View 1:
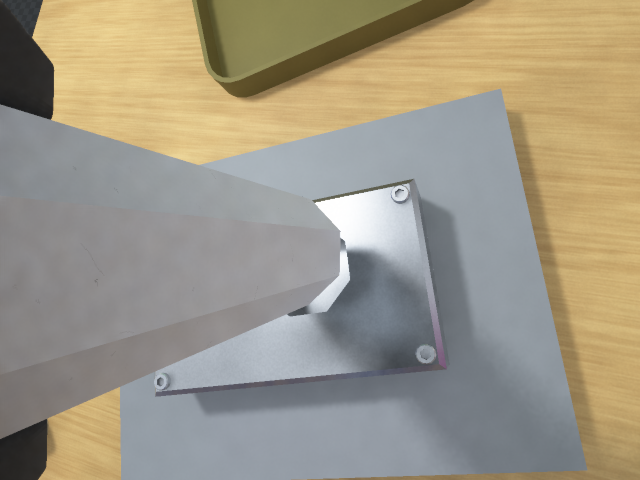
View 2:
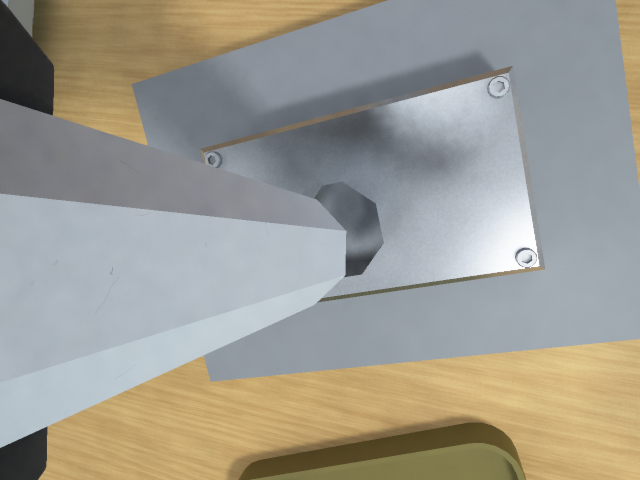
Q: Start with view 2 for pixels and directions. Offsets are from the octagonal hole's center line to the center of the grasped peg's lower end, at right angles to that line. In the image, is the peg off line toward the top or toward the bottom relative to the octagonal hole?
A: Toward the bottom
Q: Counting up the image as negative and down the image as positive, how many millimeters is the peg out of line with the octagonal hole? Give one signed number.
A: +2.0 mm
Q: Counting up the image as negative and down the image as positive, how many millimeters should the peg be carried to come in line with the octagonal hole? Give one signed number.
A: -2.0 mm
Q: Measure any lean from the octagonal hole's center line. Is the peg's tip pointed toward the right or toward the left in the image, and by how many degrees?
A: Toward the right, 2.2°
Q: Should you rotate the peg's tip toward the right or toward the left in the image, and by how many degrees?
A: Toward the left, 2.2°
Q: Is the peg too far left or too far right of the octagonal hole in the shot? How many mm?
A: Left, 5.5 mm
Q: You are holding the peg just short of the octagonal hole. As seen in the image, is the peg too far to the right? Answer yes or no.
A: No
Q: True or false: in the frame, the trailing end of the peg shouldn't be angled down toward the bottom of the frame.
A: False
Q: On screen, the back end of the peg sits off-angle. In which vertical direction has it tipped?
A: Up
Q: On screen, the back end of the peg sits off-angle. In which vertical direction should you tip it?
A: Down
